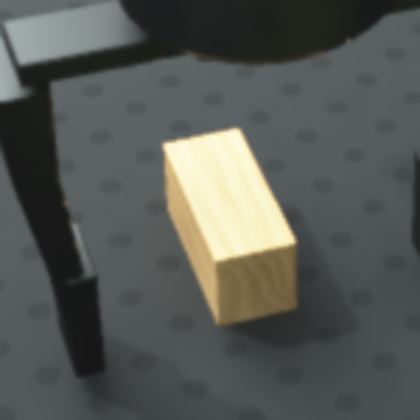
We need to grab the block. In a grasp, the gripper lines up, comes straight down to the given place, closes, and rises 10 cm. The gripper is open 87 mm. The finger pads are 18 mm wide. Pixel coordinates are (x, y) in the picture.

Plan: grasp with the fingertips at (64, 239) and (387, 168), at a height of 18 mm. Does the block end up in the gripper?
Yes
